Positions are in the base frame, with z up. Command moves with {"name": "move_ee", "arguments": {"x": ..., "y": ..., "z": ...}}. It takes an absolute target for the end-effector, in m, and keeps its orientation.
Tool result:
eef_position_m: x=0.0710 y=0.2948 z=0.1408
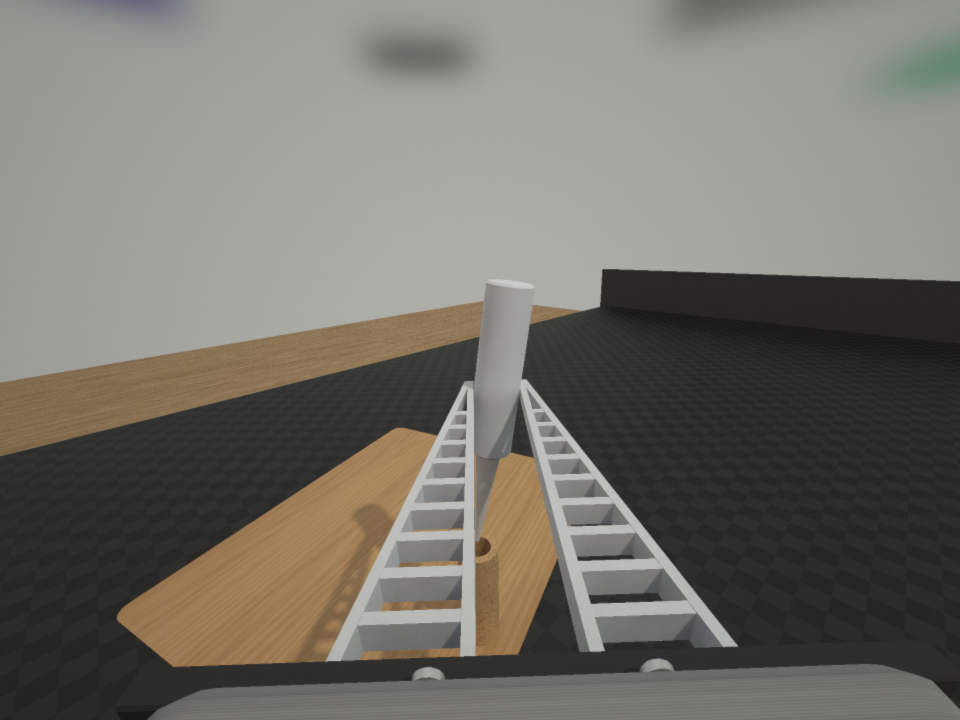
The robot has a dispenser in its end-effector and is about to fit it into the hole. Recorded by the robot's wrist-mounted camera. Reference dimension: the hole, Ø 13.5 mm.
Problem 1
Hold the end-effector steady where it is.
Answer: {"name": "move_ee", "arguments": {"x": 0.0710, "y": 0.2948, "z": 0.1408}}
